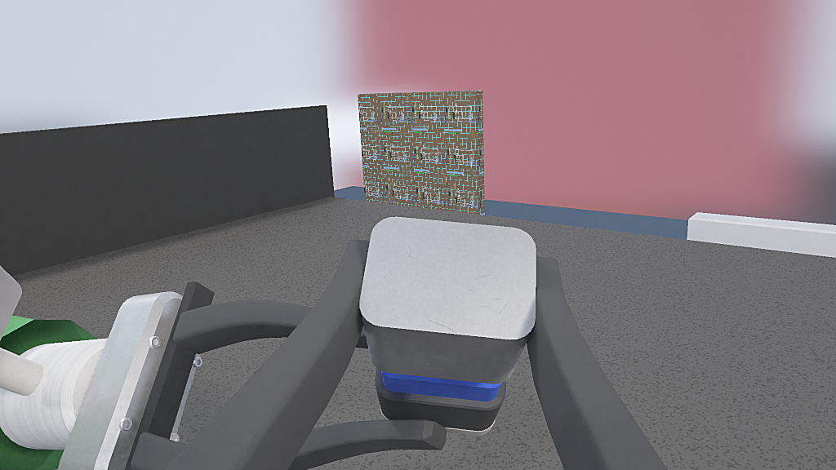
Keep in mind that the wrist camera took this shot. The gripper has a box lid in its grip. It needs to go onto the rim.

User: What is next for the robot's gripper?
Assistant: It's lined up and straight, so guide it straight on.

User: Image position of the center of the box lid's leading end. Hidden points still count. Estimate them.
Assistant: (444, 328)

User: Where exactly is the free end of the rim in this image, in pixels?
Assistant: (444, 341)

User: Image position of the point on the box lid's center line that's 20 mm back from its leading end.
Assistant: (447, 297)

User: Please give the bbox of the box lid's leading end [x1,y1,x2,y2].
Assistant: [367, 276, 516, 386]

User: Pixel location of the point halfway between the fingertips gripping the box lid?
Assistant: (450, 270)

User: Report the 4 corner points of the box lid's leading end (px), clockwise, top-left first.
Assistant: (381, 276), (516, 289), (513, 386), (367, 370)

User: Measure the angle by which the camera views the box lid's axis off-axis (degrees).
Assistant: 21

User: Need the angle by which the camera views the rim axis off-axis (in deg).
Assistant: 20

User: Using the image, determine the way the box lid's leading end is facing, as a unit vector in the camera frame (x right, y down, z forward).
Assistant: [0.00, 0.50, 0.86]

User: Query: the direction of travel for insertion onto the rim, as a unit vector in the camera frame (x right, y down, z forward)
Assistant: [0.00, 0.50, 0.86]

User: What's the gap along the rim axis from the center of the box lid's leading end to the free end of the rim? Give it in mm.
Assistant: 9.2 mm

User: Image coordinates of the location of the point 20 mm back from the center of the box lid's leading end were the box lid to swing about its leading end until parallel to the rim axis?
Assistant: (447, 297)

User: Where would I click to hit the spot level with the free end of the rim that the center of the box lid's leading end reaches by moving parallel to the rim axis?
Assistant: (443, 340)

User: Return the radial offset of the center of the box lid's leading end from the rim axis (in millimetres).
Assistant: 0.4
